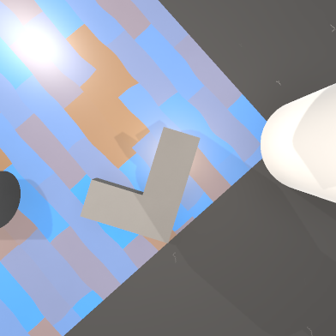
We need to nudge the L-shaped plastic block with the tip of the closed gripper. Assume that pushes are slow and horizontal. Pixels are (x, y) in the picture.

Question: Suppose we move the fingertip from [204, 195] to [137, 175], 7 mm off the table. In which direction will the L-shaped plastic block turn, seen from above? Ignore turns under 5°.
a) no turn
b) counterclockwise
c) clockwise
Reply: b
